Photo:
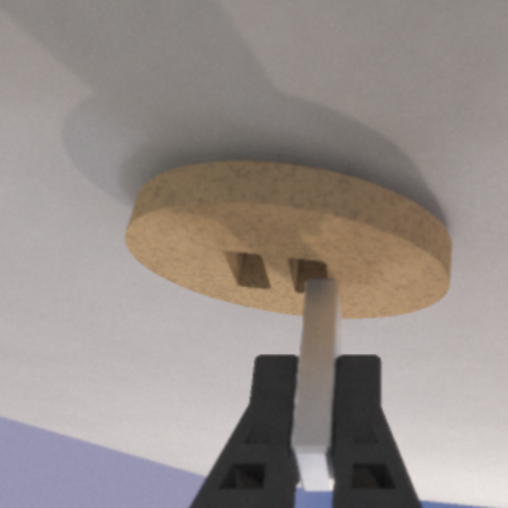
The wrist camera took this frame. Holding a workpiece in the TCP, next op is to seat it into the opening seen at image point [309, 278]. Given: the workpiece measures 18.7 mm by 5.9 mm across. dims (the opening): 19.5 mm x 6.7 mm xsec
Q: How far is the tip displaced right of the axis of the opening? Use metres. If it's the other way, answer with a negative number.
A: 0.0035
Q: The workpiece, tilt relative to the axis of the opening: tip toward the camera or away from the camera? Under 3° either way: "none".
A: Away
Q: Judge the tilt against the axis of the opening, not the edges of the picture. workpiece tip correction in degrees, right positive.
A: 4
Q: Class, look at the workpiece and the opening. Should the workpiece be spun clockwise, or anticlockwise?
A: clockwise
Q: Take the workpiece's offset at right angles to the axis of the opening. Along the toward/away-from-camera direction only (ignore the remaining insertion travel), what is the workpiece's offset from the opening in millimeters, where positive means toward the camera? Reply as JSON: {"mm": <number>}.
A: {"mm": -6.2}
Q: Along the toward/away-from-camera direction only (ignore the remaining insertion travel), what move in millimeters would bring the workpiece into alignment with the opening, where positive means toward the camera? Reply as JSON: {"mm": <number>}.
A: {"mm": 6.2}
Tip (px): [325, 302]
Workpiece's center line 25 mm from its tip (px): [316, 441]
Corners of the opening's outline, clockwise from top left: [286, 257], [326, 261], [329, 296], [295, 292]
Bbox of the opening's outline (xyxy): [286, 257, 329, 296]
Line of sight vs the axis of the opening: 72°
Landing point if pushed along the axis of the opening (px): [326, 291]
